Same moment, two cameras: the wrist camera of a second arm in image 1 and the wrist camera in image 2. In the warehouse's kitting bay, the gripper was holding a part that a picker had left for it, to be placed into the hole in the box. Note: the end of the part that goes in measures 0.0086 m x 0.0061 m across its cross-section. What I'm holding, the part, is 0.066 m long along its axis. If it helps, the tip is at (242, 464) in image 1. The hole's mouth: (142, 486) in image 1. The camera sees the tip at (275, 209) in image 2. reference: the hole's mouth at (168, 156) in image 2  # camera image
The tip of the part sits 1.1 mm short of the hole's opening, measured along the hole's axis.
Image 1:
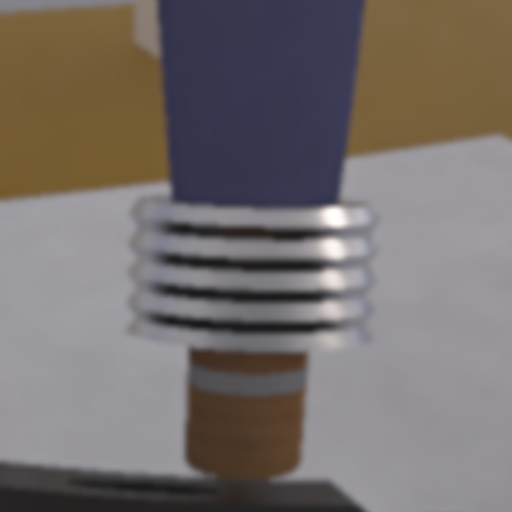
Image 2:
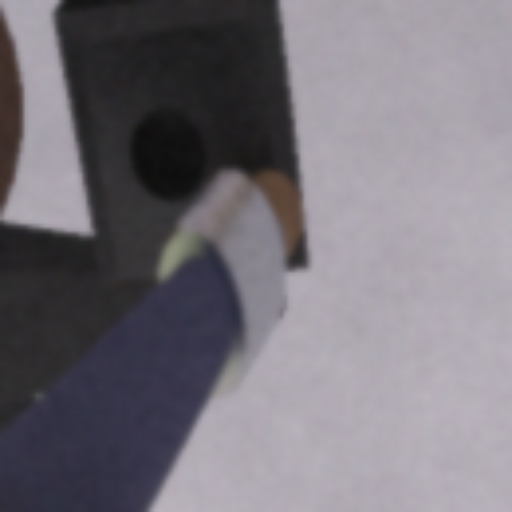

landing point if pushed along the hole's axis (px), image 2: (274, 204)
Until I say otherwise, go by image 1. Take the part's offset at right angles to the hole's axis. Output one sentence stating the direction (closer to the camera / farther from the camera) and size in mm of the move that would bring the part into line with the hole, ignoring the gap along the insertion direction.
Move it 9.4 mm closer to the camera.
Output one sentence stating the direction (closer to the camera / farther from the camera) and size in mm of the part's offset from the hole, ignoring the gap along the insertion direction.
The part is 9.4 mm farther from the camera.
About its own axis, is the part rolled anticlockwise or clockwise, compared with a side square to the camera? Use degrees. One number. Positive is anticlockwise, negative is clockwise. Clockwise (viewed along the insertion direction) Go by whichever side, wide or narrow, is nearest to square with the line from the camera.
+1
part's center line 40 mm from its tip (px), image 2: (89, 472)
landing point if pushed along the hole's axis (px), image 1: (241, 478)
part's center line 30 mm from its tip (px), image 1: (259, 51)
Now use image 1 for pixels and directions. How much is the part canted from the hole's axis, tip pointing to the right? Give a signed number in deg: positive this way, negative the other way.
+1
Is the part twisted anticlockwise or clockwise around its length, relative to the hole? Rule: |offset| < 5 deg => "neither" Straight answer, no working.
neither
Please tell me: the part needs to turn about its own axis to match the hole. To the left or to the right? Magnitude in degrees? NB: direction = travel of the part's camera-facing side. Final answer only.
0 deg
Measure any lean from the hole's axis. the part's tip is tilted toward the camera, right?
no
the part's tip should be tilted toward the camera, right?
yes
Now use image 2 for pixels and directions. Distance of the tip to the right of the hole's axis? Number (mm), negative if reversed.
+10.5
